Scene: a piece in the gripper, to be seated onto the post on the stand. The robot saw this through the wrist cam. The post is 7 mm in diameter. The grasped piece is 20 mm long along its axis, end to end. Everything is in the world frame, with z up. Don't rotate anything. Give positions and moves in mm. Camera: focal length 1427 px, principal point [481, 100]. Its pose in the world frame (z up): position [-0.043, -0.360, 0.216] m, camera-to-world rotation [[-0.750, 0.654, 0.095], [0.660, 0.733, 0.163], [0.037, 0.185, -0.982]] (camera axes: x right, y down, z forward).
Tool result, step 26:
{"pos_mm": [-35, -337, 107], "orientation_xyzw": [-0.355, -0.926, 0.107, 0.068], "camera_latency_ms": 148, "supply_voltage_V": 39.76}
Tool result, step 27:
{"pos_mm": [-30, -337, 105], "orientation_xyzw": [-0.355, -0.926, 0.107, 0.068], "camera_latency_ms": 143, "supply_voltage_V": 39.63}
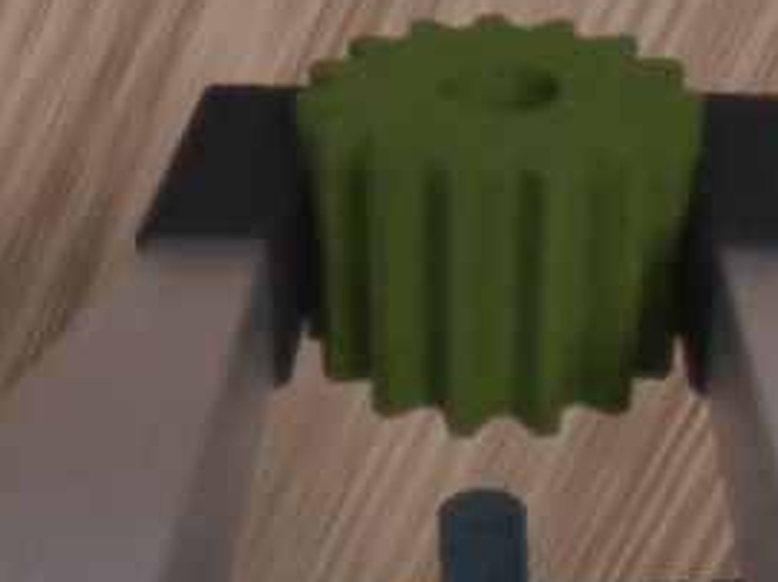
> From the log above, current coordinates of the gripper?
[-30, -337, 105]

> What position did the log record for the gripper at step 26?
[-35, -337, 107]
